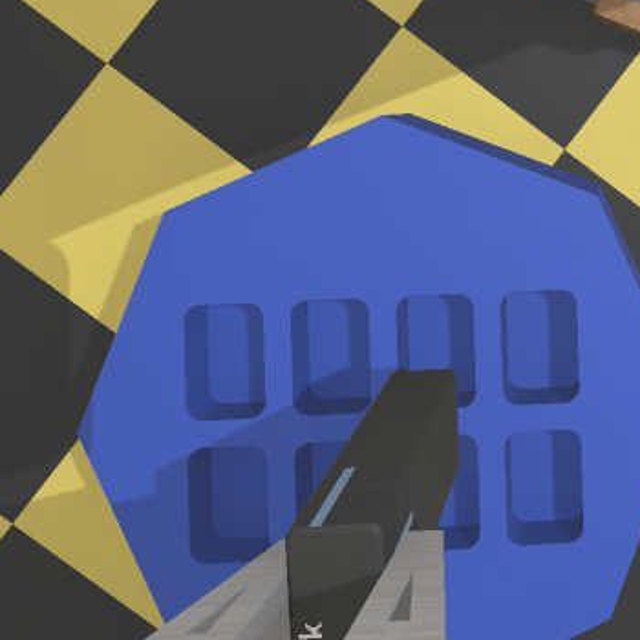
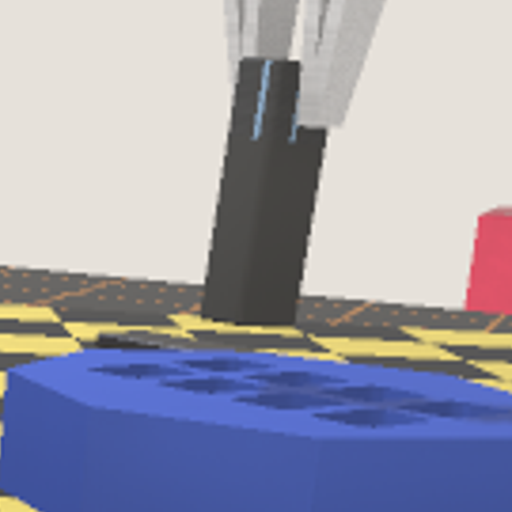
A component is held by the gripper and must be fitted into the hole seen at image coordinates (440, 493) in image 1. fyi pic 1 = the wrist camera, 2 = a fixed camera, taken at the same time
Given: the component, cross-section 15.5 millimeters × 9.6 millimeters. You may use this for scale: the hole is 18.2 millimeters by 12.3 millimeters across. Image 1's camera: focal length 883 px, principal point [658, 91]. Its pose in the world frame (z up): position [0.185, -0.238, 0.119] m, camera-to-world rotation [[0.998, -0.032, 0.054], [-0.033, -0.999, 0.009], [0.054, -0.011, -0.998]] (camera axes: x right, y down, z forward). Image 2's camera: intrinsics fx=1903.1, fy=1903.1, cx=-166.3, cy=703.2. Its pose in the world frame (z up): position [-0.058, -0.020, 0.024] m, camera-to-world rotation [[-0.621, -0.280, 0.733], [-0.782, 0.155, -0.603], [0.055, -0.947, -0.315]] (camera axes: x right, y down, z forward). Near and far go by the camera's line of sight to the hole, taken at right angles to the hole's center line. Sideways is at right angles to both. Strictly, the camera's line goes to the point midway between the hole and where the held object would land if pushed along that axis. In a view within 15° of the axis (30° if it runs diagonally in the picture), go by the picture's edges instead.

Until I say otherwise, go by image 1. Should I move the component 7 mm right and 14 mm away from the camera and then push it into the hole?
Not yet. Tilt the component's tail end 3° towards the camera, pivoting on its tip. Then make that move, and slide it straight in.
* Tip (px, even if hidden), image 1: [425, 420]
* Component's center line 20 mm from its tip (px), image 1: [392, 487]
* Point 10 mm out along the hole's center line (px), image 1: [427, 522]
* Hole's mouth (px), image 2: [296, 378]
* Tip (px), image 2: [246, 323]
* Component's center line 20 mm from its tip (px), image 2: [266, 204]
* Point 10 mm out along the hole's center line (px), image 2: [303, 322]
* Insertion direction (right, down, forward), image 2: [-0.05, 0.95, 0.32]
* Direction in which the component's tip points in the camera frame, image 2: [-0.11, 0.96, 0.28]
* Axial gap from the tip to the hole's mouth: 10 mm
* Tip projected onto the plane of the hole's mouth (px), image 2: [239, 383]
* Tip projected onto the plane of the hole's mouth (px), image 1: [439, 396]
